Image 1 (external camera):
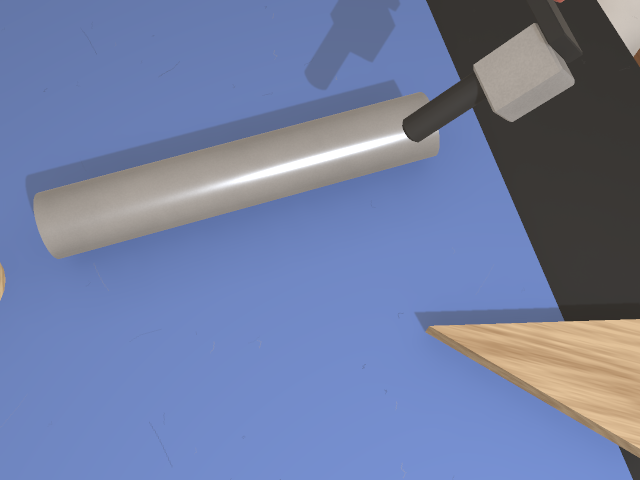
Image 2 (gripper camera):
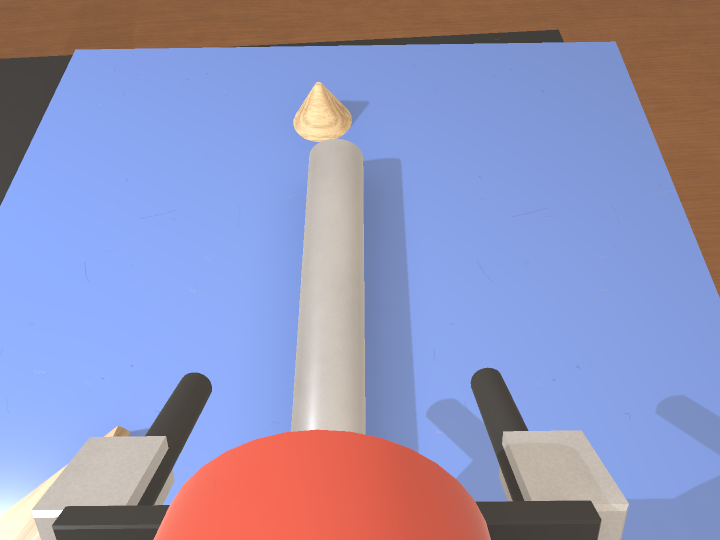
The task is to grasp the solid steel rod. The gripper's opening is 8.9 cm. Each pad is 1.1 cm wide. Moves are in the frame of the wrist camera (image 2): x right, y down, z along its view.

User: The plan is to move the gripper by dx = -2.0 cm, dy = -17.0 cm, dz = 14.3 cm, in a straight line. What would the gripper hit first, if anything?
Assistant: Nothing

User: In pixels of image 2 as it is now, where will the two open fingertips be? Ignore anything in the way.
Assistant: (250, 68) and (388, 65)

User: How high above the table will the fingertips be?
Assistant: 5.1 cm

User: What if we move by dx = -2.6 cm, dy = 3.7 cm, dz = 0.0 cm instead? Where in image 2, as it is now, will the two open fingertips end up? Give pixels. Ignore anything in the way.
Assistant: (139, 490) and (395, 487)

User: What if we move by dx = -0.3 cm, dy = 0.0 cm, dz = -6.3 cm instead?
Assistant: (108, 453) and (522, 448)

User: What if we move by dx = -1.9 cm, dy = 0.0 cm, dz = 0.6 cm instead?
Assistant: (166, 380) and (413, 376)

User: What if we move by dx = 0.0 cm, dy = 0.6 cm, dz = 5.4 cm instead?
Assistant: (249, 369) and (442, 366)

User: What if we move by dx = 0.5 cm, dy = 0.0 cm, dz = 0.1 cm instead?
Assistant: (227, 381) and (482, 377)

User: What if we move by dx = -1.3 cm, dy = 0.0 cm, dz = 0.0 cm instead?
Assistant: (177, 384) and (433, 380)

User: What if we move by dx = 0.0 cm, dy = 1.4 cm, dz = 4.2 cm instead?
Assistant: (242, 393) and (447, 390)

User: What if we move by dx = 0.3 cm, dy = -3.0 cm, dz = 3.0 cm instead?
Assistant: (241, 293) and (459, 289)
